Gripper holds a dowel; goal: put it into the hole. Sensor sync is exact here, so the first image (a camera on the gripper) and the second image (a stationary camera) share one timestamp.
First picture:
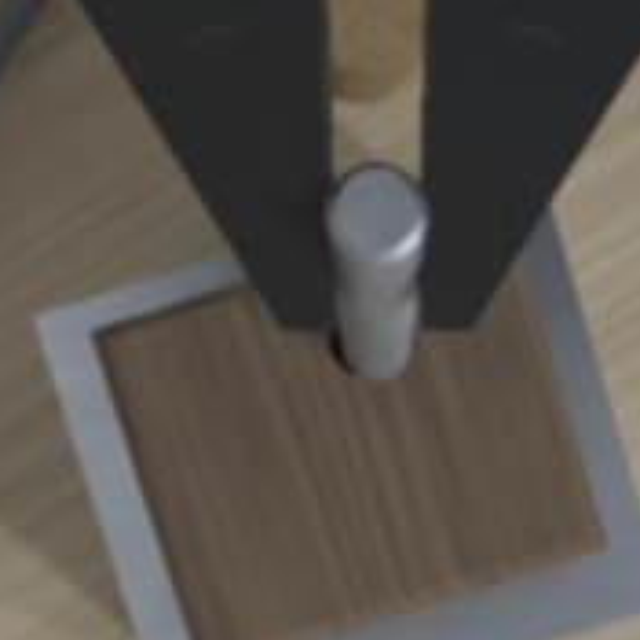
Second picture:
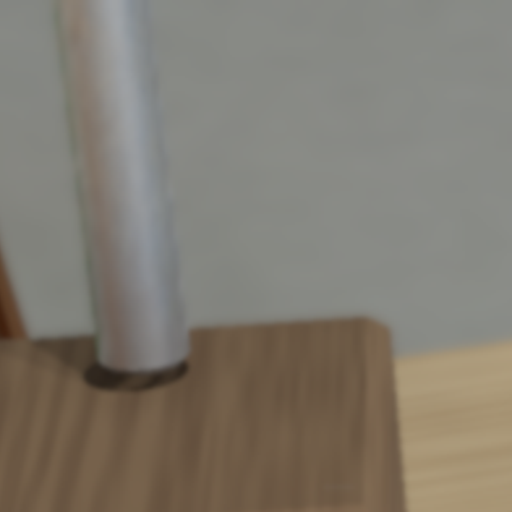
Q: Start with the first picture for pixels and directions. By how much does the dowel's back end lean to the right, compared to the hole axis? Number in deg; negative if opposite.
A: 0
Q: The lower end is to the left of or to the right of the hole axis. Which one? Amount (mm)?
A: right, 1.4 mm
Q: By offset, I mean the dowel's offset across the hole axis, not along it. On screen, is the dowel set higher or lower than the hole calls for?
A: lower
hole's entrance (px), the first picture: [364, 339]
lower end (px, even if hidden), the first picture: [376, 348]
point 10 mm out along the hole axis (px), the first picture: [363, 325]
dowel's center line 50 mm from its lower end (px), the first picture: [376, 258]
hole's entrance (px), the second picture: [135, 371]
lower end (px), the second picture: [144, 361]
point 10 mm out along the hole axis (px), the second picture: [121, 254]
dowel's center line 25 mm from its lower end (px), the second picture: [107, 58]
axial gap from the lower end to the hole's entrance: 1.5 mm
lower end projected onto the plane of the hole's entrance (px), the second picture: [147, 378]
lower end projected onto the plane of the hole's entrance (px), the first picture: [376, 350]
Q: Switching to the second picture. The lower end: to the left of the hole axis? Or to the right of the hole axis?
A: right
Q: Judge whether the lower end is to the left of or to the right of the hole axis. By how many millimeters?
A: right, 0.8 mm
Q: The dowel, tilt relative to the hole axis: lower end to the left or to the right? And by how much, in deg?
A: 0 degrees
